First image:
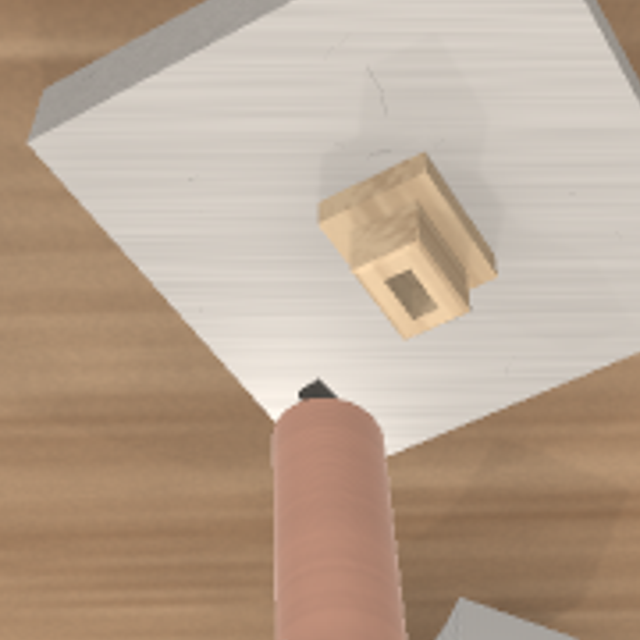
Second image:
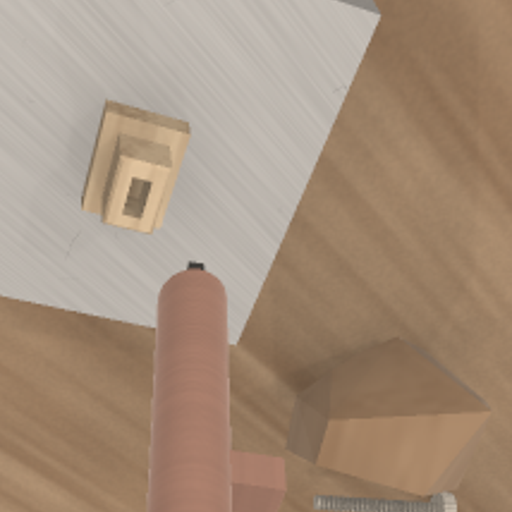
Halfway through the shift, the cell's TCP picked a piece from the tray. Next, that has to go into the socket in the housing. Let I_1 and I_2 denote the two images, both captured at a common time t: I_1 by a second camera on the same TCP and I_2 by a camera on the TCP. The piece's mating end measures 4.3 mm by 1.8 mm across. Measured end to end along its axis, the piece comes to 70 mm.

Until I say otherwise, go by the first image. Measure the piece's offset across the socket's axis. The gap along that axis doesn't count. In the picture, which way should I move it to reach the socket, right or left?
right
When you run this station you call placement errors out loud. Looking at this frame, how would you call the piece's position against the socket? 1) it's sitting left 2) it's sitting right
1
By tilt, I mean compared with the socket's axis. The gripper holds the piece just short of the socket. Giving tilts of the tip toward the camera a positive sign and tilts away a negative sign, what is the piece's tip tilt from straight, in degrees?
-4°
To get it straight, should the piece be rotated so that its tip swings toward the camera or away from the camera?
Toward the camera
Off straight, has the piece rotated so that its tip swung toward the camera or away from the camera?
Away from the camera
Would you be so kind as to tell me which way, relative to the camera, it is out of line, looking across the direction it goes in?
Away from the camera
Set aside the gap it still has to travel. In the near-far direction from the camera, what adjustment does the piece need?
Move it nearer the camera.
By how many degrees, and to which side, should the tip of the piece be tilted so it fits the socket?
3° to the right
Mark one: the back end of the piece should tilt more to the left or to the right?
left
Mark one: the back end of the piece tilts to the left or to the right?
right
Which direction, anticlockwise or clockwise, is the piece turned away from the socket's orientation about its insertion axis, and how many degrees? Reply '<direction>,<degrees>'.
anticlockwise,6
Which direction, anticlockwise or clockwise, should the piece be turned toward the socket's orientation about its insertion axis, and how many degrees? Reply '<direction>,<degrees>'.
clockwise,6
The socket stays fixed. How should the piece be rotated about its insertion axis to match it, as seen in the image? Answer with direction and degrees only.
clockwise 6 degrees
